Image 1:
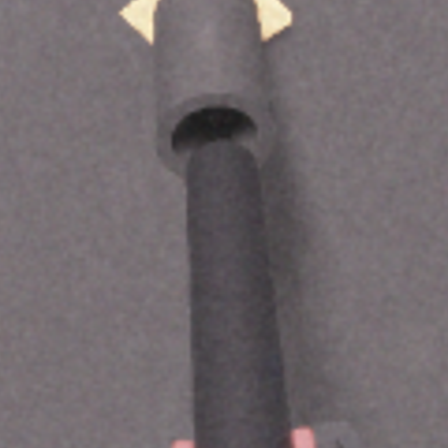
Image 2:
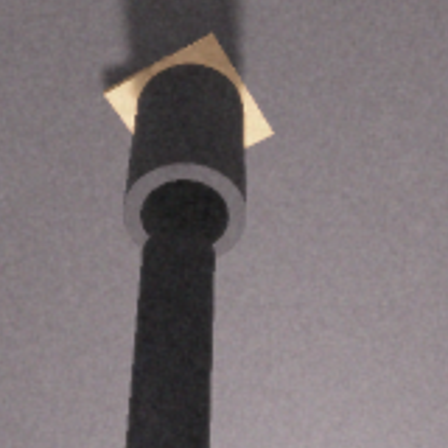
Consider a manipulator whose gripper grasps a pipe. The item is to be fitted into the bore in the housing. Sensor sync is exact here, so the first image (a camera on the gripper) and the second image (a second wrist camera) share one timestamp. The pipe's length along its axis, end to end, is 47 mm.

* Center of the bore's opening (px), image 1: (215, 139)
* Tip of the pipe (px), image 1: (221, 171)
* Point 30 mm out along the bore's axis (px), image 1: (232, 372)
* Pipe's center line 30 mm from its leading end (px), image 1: (238, 380)
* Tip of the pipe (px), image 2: (178, 253)
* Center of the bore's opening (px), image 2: (184, 217)
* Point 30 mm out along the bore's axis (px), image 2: (173, 418)
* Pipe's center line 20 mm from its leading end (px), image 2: (169, 410)
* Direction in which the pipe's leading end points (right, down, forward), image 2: [0.05, -0.85, 0.53]
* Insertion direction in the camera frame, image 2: [0.04, -0.74, 0.67]
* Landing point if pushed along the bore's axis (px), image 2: (180, 221)
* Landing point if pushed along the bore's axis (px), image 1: (218, 134)
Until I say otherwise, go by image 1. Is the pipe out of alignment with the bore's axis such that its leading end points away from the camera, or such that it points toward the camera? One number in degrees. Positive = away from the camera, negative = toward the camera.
+10
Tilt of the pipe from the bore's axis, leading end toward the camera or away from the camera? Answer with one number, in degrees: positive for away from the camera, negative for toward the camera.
+10
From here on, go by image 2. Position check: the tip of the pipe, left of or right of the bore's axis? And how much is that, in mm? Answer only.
0 mm
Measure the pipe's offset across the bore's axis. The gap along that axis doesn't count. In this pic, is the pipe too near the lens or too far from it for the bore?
Too far
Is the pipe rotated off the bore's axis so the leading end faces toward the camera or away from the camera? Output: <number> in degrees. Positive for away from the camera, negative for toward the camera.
-10
